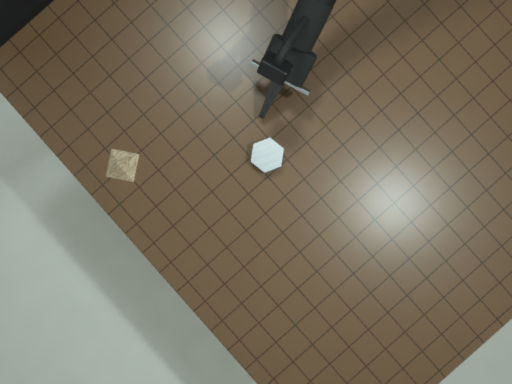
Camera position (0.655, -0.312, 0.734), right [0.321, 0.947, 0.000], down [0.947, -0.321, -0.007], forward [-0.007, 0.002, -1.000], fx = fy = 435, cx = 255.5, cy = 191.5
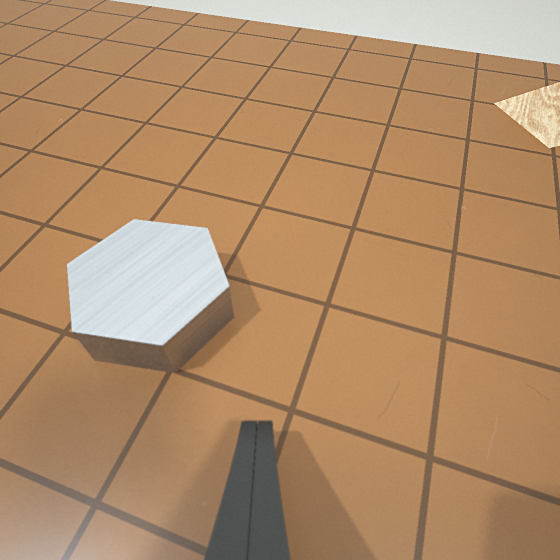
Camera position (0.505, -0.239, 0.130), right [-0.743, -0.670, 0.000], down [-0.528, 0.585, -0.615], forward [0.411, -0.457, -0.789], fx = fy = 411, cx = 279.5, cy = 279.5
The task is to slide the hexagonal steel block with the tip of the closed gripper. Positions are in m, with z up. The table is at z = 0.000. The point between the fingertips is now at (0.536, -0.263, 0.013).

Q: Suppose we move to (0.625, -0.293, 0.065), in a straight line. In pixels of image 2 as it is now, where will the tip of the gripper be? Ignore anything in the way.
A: (106, 99)

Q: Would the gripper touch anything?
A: No.

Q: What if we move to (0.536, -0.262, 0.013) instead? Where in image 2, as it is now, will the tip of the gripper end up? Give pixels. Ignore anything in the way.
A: (256, 430)
